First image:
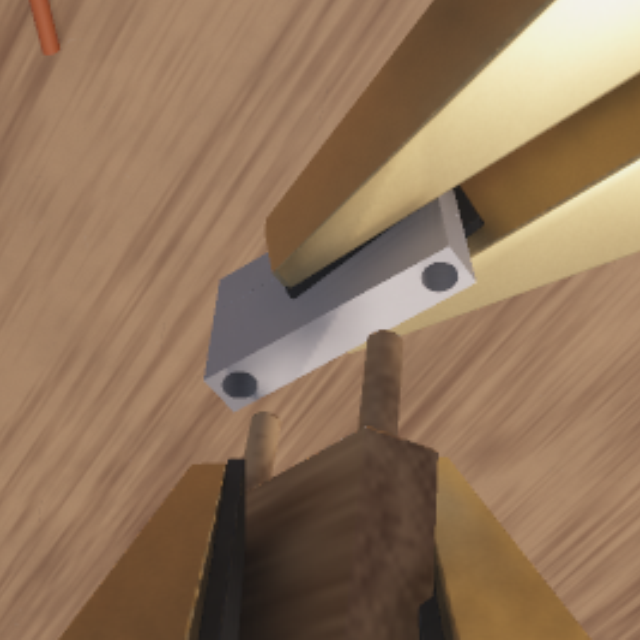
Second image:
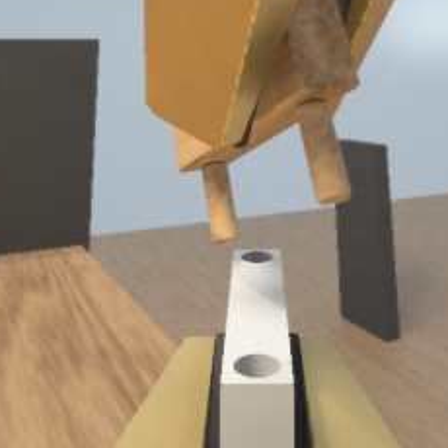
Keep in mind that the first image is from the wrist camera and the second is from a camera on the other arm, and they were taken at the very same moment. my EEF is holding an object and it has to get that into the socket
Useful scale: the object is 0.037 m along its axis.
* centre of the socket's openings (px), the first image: (337, 332)
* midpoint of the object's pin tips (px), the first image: (320, 380)
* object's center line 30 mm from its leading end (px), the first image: (284, 626)
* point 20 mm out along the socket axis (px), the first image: (340, 440)
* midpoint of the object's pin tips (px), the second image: (273, 225)
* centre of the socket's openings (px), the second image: (257, 300)
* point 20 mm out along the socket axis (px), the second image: (257, 168)
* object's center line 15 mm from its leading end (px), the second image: (255, 132)
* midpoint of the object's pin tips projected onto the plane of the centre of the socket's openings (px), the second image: (273, 296)
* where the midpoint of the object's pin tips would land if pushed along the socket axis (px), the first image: (320, 326)
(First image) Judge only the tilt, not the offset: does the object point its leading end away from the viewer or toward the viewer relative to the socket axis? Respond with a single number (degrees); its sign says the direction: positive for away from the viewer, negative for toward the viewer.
-20
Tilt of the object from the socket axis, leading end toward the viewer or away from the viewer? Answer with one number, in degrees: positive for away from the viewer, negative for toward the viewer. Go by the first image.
-20
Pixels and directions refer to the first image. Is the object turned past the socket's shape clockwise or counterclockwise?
counterclockwise
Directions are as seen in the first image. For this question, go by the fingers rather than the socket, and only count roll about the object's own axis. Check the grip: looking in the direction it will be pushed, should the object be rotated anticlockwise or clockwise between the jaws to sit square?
It should be rotated anticlockwise between the jaws.
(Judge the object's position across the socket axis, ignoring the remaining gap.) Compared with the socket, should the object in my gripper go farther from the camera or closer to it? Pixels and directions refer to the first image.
It should go farther from the camera.
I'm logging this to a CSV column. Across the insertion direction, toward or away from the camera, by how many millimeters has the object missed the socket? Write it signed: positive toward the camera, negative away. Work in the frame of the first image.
1.4
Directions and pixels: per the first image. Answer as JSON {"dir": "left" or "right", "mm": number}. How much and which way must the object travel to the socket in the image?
{"dir": "right", "mm": 2.9}
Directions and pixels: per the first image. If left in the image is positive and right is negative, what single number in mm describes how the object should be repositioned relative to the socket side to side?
-2.9 mm
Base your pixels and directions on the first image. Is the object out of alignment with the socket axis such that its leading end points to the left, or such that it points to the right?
right
